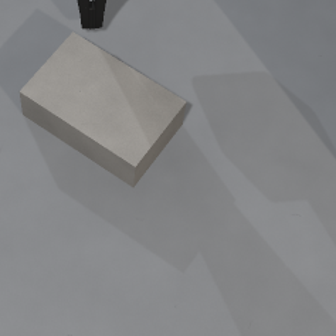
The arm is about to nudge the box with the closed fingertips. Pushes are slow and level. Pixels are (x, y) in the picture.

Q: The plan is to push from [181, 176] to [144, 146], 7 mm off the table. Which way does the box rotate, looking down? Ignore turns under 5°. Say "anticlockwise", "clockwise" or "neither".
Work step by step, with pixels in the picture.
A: In the picture, it goes mostly left.
The center of mass is at [102, 108]. Projected to the push's height, it's at [102, 114].
The push's line passes through the center of mass.
Pushing left, through the center of mass, slides it with almost no turn.
Answer: neither
